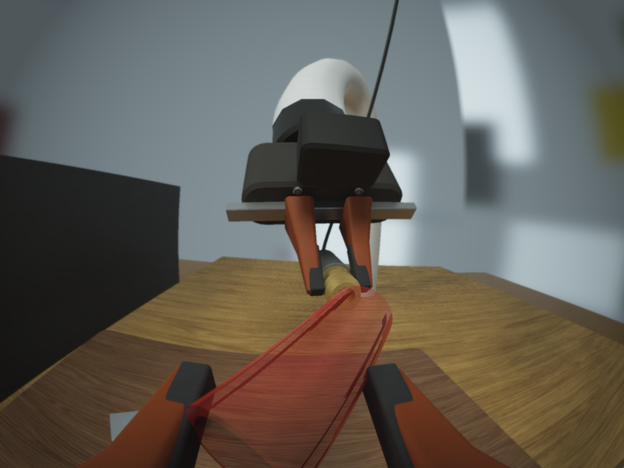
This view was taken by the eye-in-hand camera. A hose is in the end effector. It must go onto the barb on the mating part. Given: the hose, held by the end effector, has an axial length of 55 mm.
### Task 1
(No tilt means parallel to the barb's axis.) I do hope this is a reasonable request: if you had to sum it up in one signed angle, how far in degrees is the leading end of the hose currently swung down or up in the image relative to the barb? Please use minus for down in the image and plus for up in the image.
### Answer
+2°
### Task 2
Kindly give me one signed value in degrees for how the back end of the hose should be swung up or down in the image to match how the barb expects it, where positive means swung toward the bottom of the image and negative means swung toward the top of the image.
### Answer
-2°
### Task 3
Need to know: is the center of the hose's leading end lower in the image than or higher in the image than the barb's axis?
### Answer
higher
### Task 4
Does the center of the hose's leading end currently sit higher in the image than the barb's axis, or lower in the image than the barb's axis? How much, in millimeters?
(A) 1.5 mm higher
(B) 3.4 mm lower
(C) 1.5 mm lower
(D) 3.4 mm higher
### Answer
D
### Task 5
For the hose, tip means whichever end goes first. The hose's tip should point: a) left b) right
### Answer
a
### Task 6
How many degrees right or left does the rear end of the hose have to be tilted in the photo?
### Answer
32° right.
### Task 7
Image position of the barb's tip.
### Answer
[346, 296]
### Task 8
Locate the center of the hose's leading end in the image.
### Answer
[360, 316]
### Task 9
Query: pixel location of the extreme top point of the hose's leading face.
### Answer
[361, 285]
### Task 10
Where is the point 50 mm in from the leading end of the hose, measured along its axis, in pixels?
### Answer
[254, 440]
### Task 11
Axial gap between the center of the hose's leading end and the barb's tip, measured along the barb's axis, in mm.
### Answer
27.9 mm
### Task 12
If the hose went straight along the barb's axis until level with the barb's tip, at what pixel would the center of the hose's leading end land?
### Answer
[341, 289]
